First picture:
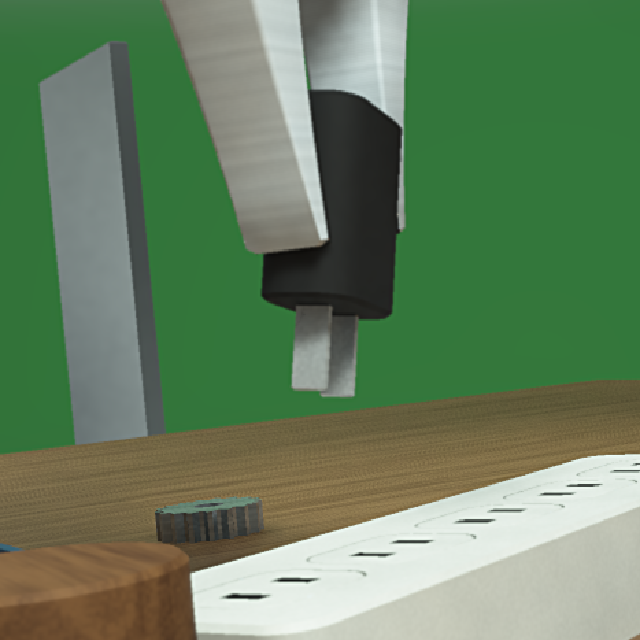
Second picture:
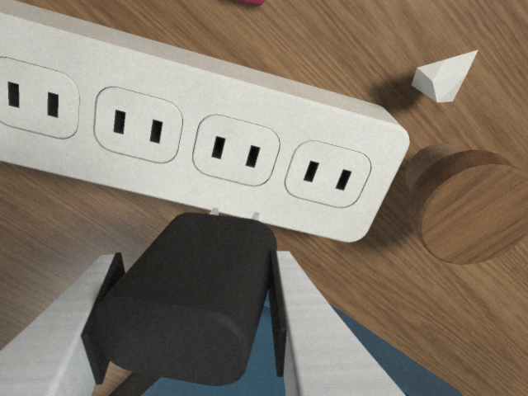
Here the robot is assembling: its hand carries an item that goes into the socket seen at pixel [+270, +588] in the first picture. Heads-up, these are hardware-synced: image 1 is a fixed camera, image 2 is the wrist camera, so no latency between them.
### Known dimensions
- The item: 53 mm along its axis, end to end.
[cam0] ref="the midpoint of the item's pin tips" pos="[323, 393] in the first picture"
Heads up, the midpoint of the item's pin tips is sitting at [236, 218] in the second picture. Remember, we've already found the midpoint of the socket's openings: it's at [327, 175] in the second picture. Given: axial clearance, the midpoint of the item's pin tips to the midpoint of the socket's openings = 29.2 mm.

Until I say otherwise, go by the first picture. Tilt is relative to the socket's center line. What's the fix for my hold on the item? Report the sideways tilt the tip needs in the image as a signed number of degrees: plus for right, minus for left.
8.6°

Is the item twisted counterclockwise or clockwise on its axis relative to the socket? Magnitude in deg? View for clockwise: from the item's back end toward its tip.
Counterclockwise, 14.3°

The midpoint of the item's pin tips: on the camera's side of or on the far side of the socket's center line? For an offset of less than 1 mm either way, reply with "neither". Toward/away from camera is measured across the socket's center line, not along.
Far side

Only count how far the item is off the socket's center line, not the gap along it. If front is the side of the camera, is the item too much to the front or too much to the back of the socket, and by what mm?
Too much to the back, 29.5 mm.

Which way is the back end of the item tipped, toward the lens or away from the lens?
Away from the lens

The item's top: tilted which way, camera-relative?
Away from the camera.
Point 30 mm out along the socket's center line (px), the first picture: [253, 405]
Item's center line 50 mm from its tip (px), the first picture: [338, 125]
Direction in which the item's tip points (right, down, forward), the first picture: [-0.04, 0.99, -0.10]
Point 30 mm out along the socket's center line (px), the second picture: [341, 218]
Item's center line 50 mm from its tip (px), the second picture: [172, 335]
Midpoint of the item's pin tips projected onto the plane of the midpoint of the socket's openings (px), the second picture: [241, 177]
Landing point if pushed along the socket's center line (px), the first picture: [338, 552]
